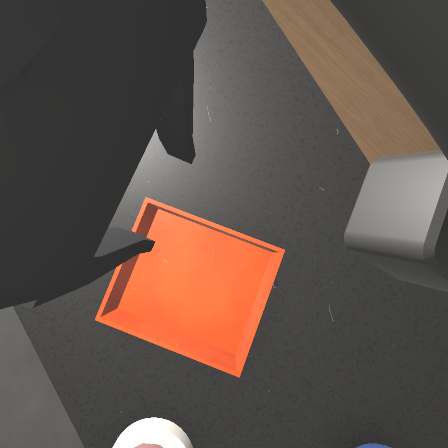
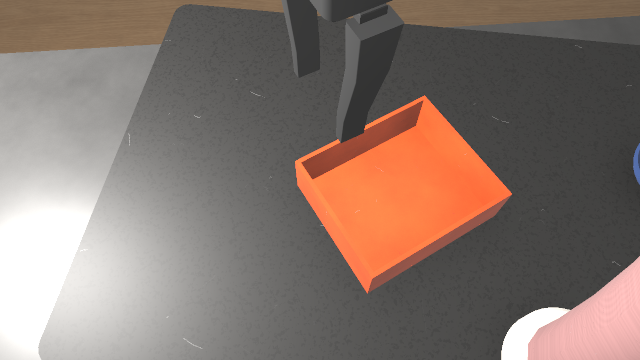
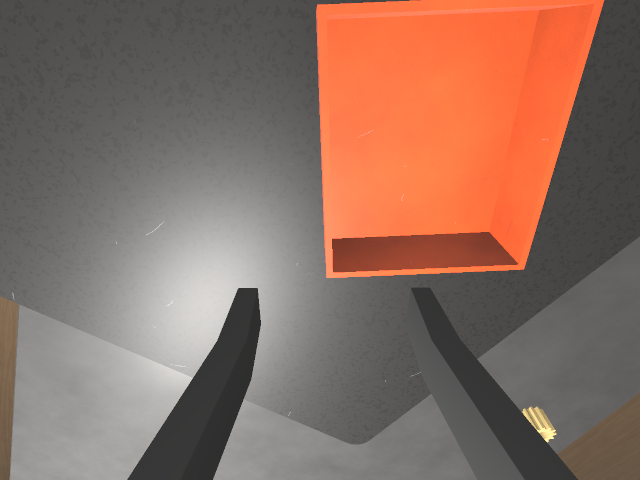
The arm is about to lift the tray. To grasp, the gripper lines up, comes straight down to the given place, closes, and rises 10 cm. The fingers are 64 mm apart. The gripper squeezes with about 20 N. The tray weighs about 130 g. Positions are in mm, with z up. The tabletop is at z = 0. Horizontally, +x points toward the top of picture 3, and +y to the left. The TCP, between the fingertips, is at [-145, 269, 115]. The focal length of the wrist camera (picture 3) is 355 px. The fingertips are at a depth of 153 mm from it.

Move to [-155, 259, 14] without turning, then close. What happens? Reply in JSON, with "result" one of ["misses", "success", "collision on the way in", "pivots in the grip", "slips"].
{"result": "success"}

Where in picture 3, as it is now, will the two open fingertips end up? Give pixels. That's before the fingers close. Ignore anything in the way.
[293, 222] and [386, 222]
